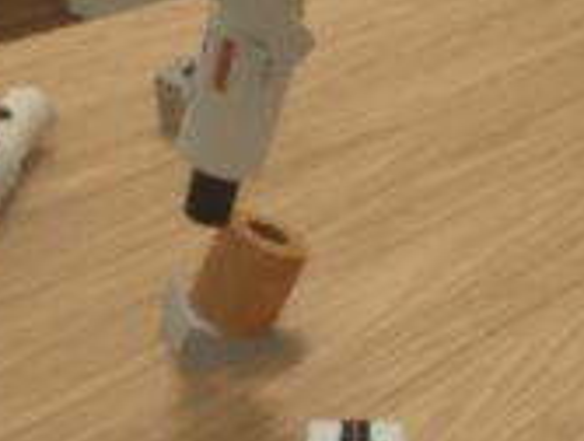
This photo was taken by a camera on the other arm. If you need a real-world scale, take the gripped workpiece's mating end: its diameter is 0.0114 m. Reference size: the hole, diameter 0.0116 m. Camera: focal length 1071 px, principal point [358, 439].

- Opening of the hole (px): [267, 232]
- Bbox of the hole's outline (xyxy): [246, 220, 289, 244]
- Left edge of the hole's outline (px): [246, 221]
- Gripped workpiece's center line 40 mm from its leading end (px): [249, 50]
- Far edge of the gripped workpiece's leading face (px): [211, 206]
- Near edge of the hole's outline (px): [265, 239]
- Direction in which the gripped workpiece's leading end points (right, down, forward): [-0.31, 0.75, 0.58]
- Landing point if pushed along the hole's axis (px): [204, 220]

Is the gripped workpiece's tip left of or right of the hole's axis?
Left

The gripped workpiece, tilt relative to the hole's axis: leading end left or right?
Right

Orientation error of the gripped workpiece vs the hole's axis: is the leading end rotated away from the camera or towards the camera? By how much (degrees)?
Away, 9 deg

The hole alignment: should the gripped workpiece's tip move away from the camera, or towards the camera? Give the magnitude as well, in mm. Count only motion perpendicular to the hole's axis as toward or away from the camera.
Can't tell exactly from this view: probably between 3 mm away and 16 mm away. I'd look again from closer, or from another side.
